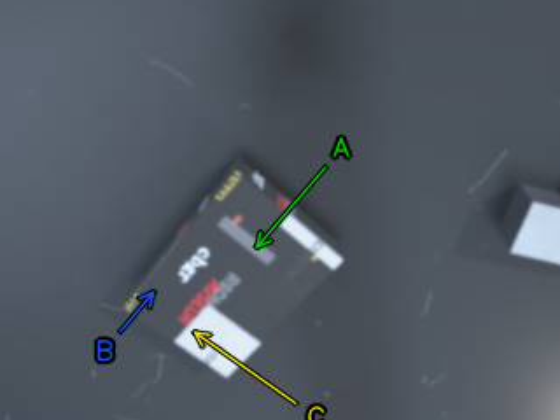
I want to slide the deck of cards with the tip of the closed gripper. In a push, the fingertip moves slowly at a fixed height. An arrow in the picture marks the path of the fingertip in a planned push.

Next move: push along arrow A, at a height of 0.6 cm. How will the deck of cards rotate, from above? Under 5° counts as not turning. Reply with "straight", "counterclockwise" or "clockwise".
straight
